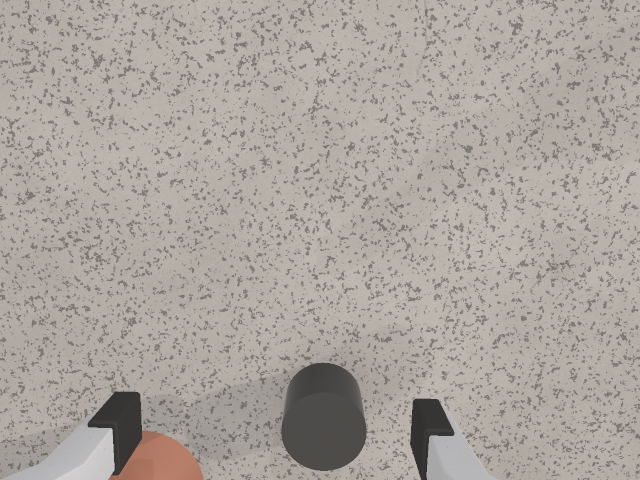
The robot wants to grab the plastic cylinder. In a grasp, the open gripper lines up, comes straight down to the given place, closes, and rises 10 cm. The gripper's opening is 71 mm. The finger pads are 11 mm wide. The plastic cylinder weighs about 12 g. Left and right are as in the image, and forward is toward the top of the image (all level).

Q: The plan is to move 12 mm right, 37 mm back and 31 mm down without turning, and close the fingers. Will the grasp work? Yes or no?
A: No

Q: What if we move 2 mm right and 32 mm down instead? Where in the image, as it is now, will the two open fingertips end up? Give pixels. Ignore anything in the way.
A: (184, 363) and (399, 368)

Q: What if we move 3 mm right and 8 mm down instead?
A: (161, 401) and (415, 407)
